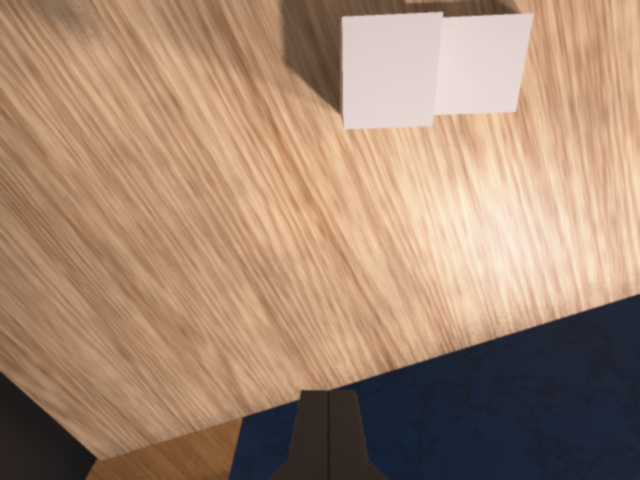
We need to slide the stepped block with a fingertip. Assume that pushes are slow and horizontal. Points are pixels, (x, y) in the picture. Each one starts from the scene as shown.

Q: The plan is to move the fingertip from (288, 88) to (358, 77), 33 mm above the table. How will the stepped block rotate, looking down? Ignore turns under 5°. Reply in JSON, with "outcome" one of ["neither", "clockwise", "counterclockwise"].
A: {"outcome": "neither"}

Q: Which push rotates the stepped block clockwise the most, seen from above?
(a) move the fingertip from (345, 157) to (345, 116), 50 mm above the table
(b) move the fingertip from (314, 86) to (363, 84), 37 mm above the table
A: (a)

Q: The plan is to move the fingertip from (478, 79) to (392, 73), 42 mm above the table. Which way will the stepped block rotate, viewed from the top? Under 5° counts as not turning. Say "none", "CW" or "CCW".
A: none
